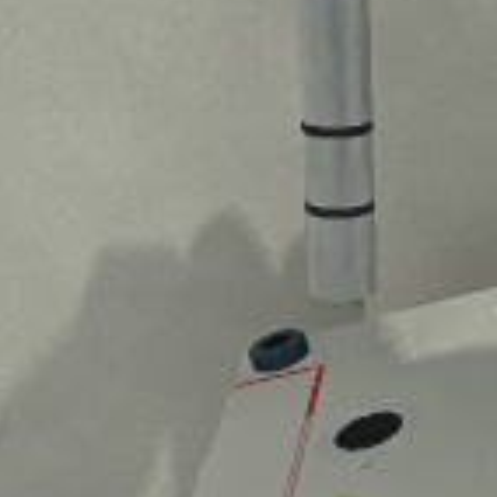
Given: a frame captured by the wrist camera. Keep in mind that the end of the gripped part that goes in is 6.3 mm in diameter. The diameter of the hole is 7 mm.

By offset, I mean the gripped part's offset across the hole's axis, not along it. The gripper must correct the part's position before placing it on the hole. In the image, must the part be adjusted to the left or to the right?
To the left
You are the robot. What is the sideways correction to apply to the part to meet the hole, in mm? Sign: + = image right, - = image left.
-1.8 mm
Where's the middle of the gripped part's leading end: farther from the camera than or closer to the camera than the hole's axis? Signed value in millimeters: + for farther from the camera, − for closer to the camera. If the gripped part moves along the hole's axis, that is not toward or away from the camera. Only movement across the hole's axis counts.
-0.5
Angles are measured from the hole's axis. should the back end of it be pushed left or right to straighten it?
left
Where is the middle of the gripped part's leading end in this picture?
(343, 298)
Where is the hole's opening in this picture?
(368, 431)
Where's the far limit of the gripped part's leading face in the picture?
(340, 289)
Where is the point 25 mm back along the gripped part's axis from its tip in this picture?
(334, 35)
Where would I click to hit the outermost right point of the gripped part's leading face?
(366, 296)
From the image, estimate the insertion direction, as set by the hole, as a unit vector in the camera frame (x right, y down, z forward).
[0.26, 0.90, 0.34]
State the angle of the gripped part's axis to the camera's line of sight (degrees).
68 degrees
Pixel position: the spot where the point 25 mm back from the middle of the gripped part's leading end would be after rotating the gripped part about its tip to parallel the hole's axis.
(258, 47)
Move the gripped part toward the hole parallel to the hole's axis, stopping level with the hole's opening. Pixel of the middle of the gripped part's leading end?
(387, 427)
